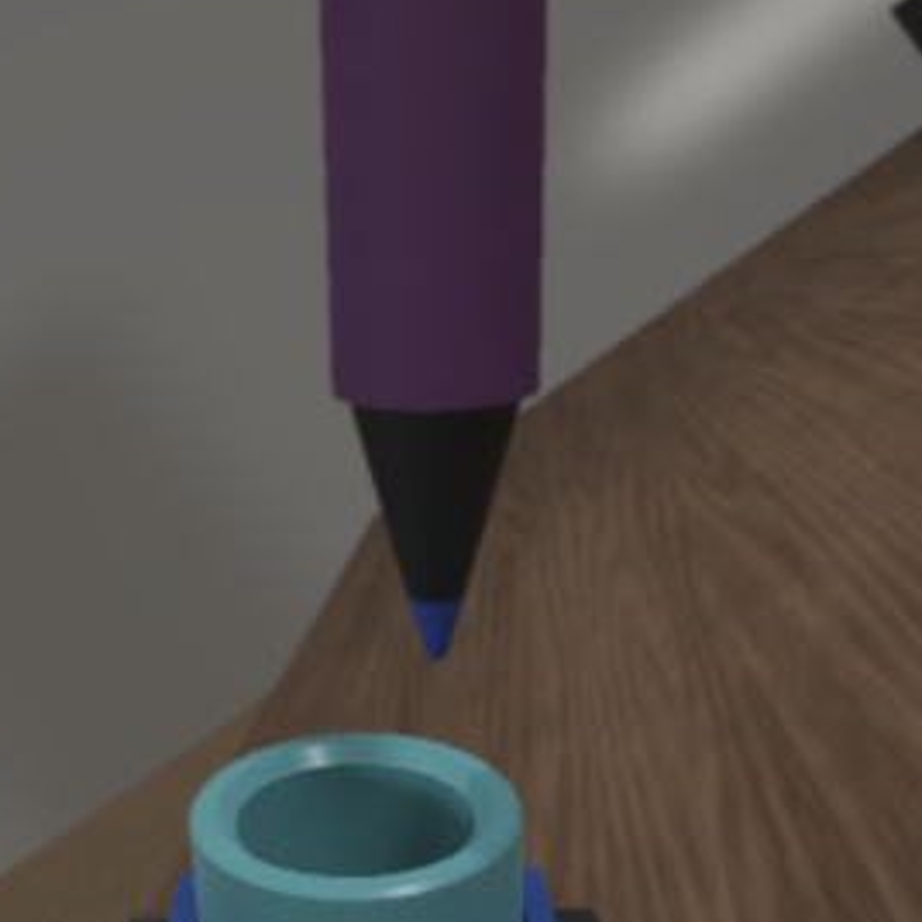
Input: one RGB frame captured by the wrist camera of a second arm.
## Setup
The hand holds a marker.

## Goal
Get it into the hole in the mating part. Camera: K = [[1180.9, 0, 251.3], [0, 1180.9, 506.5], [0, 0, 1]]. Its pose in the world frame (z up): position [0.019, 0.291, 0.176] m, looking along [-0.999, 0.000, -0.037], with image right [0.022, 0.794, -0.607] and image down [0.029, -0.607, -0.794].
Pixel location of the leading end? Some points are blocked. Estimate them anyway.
[436, 656]
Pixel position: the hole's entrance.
[353, 802]
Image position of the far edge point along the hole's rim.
[355, 749]
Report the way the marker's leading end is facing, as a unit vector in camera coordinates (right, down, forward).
[0.05, 0.96, 0.28]
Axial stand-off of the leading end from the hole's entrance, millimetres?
11 mm
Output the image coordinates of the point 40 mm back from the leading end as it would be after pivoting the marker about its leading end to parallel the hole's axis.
[421, 140]
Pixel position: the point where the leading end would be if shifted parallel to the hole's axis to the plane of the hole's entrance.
[439, 776]
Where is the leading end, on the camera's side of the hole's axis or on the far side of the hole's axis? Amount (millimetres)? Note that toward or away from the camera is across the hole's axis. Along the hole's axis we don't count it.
Far side, 4 mm
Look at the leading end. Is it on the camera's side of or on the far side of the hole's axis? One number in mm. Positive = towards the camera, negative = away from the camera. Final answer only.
-4
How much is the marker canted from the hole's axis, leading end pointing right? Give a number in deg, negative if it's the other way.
-1
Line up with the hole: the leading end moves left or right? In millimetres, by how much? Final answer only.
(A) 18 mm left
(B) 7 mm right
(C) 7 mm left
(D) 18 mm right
C
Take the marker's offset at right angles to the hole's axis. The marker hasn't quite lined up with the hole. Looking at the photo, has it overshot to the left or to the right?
It has overshot to the right.
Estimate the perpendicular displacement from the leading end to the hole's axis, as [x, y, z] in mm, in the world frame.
[3.2, -6.7, 3.6]
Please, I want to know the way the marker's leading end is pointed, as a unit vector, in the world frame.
[-0.25, -0.54, -0.80]
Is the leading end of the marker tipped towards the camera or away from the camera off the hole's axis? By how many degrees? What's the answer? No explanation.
Away, 2°
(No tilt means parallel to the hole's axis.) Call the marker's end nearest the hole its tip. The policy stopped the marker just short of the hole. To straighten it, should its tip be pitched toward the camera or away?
Its tip should be pitched toward the camera.
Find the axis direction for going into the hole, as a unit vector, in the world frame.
[-0.21, -0.54, -0.82]
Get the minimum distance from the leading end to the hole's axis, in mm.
8 mm
